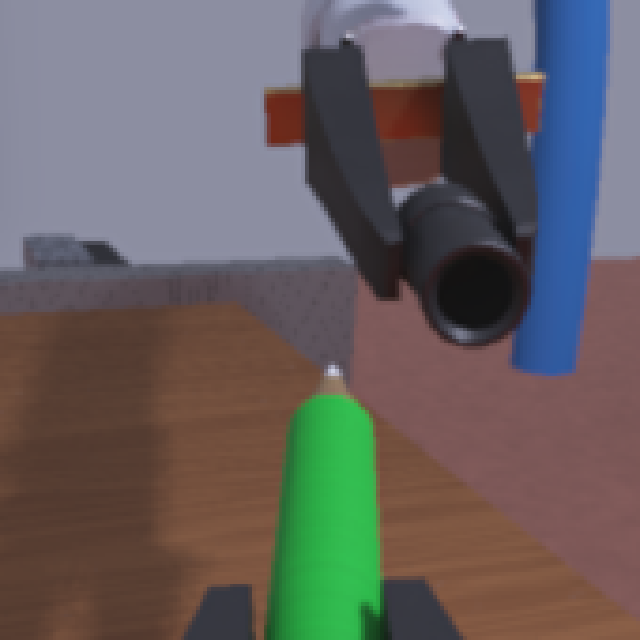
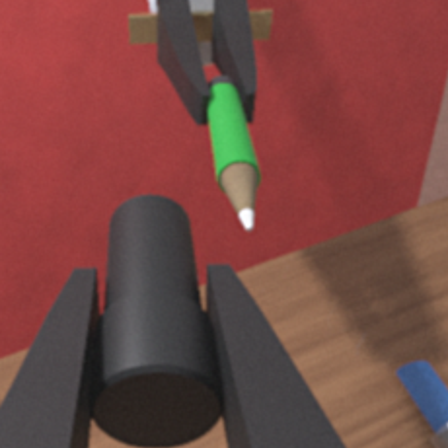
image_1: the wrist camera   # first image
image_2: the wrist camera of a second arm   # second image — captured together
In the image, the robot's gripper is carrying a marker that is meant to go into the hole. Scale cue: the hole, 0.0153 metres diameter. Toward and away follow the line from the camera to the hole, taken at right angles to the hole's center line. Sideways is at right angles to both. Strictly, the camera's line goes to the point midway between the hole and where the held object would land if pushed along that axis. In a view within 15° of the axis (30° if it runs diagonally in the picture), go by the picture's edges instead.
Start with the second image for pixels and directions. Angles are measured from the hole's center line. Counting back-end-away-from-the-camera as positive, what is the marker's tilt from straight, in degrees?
2.2 degrees
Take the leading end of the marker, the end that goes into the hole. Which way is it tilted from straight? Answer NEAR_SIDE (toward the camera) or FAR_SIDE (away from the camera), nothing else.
NEAR_SIDE
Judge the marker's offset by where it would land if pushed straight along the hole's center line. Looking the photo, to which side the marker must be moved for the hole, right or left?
Left
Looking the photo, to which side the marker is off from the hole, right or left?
Right
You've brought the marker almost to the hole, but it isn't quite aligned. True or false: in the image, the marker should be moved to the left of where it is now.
True
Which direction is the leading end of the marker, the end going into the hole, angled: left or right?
left
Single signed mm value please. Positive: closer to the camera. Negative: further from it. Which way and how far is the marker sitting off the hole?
-14.7
